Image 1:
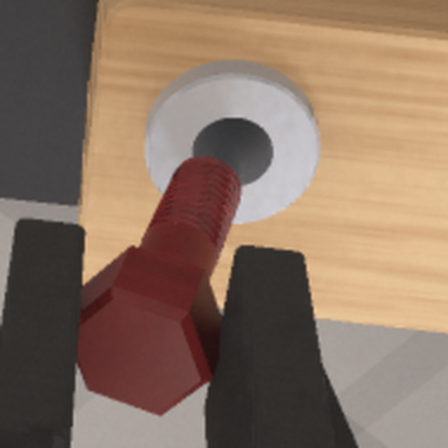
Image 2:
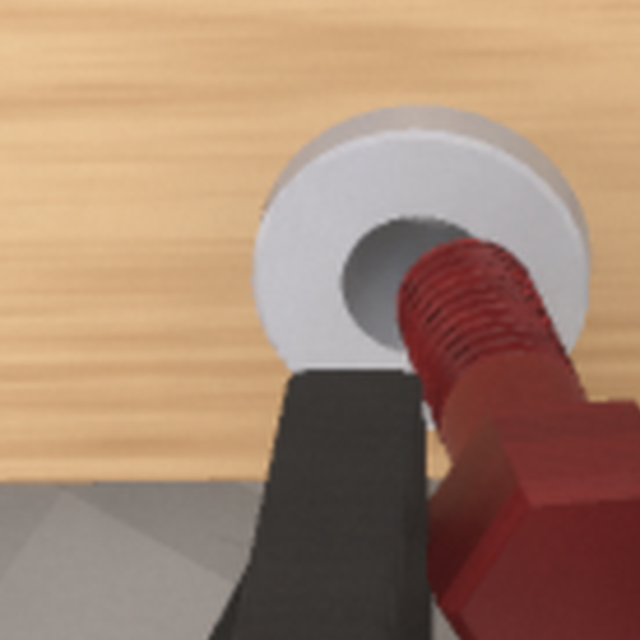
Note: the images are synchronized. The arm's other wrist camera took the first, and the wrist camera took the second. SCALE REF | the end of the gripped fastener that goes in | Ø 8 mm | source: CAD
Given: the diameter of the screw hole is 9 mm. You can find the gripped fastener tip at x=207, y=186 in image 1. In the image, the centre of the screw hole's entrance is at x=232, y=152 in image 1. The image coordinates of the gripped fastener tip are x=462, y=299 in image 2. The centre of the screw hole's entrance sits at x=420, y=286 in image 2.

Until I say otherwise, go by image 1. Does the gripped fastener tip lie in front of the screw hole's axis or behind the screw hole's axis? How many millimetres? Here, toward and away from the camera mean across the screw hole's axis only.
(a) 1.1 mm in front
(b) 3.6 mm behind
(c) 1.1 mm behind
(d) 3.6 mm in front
c

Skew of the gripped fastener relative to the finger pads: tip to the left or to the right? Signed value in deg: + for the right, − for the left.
+14

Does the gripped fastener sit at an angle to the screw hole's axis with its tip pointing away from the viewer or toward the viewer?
Away

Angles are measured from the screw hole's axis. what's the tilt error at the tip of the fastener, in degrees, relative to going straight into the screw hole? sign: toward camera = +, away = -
-2°

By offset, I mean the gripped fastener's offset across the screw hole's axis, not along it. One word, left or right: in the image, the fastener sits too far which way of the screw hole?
left

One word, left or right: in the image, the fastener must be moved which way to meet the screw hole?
right

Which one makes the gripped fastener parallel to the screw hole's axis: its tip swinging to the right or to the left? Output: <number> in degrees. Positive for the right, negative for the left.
-14

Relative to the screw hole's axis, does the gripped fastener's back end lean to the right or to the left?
Left
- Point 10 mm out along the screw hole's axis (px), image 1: x=237, y=202
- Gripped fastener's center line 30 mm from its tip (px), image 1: x=136, y=352
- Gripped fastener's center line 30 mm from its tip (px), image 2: x=589, y=594
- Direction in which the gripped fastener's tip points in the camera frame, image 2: [-0.25, -0.43, 0.87]
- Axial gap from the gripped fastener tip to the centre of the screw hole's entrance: 4.7 mm
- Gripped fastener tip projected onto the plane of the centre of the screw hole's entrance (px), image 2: x=467, y=258
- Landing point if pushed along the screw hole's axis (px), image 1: x=205, y=163

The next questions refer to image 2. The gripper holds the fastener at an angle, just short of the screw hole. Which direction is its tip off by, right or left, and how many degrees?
Left, 14 degrees

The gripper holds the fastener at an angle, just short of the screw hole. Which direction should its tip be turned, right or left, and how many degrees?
Right, 14 degrees

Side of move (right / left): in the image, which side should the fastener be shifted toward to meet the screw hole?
Left

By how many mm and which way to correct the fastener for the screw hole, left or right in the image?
2.5 mm left
